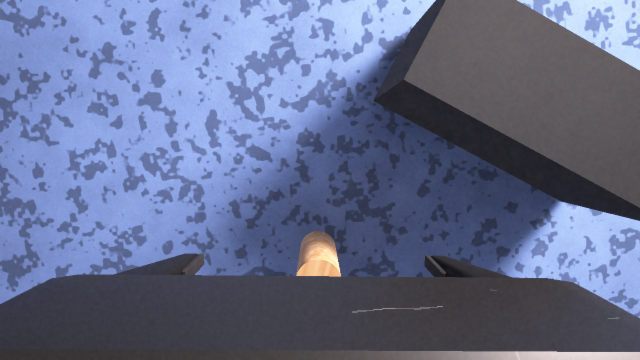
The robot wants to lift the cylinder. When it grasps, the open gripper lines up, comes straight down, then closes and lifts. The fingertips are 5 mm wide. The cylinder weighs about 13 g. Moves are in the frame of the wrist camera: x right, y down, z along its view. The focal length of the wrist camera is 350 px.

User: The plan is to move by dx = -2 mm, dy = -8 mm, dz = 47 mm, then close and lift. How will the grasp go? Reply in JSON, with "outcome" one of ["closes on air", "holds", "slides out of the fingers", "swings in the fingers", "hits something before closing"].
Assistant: {"outcome": "closes on air"}
